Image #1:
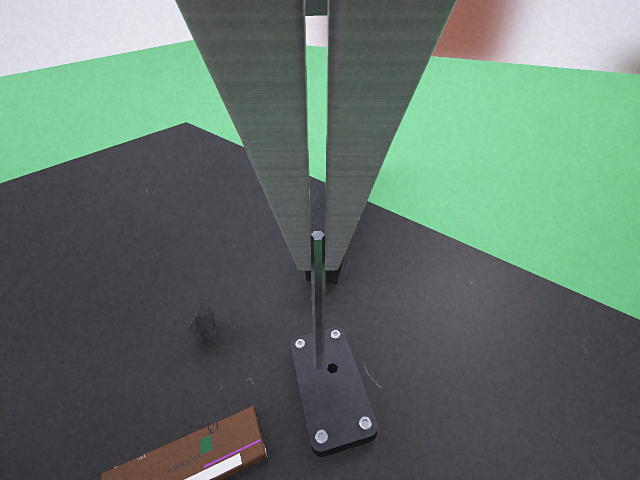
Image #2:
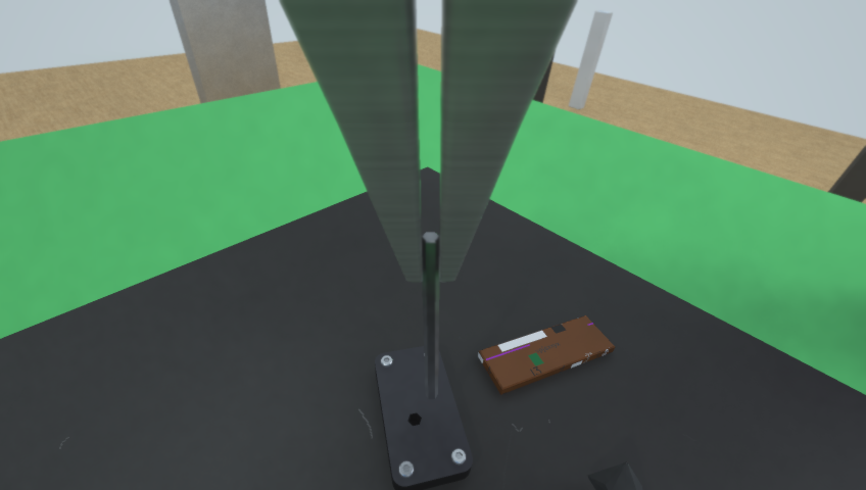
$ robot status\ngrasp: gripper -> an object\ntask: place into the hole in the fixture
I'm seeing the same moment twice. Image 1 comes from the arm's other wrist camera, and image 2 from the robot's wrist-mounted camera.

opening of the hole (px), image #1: (332, 368)
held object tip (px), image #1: (318, 365)
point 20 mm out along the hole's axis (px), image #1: (330, 347)
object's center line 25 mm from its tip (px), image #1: (318, 335)
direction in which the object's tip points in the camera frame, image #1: [0.00, 0.77, 0.63]
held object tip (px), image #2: (431, 394)
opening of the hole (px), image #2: (414, 419)
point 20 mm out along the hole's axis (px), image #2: (416, 393)
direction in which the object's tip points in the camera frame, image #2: [0.00, 0.77, 0.63]
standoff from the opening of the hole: 12.0 mm
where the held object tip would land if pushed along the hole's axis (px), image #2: (429, 409)
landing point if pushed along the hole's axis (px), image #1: (320, 377)

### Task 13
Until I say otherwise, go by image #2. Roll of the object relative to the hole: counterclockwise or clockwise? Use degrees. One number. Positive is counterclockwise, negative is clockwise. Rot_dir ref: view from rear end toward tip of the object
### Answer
-14

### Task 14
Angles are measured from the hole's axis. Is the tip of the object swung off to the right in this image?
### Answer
Yes.

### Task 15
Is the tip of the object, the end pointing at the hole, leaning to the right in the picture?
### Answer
Yes

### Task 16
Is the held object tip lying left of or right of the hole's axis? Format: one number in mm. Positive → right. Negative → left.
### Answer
6.0

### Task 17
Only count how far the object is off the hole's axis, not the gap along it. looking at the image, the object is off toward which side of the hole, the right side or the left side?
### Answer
the right side

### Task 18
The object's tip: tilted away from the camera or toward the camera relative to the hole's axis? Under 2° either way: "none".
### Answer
none

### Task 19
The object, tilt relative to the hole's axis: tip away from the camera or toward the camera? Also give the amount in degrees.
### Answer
1° away

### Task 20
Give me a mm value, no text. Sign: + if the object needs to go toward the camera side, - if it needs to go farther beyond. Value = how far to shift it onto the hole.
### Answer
5.0

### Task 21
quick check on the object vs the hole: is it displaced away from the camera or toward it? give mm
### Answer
away from the camera, 5.0 mm

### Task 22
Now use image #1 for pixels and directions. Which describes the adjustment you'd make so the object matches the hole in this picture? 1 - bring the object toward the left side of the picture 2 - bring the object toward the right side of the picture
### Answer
2

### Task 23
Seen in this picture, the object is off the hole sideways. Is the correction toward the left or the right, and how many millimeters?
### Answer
Toward the right, 6.7 mm
